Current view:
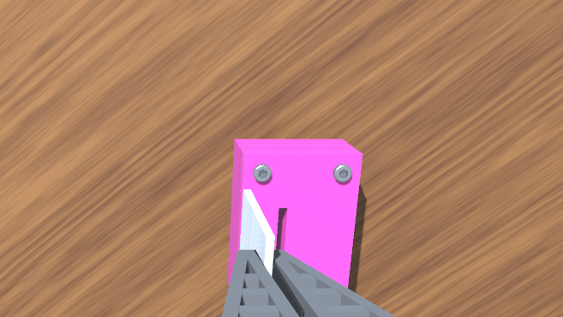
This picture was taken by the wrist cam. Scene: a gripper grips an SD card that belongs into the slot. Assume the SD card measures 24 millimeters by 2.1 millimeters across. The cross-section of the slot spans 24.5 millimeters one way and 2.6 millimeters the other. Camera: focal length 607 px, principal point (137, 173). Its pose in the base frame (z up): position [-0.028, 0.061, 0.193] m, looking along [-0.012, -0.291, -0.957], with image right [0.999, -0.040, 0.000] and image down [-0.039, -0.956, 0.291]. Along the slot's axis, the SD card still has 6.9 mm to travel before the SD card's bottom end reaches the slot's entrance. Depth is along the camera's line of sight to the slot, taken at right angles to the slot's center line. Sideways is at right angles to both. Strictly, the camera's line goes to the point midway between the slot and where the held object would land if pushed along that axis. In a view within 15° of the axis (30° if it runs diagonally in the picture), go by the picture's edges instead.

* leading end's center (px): (244, 228)
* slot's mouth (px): (280, 246)
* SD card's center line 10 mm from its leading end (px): (250, 243)
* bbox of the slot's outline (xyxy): [273, 208, 287, 282]
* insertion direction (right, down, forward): [0.00, -0.29, 0.96]
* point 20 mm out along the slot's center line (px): (297, 276)
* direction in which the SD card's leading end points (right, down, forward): [0.00, -0.32, 0.95]
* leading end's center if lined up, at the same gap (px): (285, 255)
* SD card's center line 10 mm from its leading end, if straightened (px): (250, 242)
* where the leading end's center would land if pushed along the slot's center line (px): (240, 219)
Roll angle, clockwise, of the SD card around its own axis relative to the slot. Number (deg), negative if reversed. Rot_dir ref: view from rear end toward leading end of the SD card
0
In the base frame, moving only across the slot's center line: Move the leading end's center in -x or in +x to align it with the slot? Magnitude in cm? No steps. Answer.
+x, 1.21 cm
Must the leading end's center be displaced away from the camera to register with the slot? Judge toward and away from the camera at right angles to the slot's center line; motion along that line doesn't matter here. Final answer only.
yes
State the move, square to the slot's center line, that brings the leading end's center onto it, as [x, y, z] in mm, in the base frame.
[12.1, -9.0, 0.0]
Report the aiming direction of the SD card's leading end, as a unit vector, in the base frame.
[0.00, 0.04, -1.00]
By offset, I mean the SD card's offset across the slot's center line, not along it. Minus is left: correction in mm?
7.1 mm
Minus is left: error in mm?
-7.1 mm
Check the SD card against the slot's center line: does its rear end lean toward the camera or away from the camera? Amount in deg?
away, 2 degrees
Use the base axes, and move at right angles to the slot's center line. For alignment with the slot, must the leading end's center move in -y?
yes
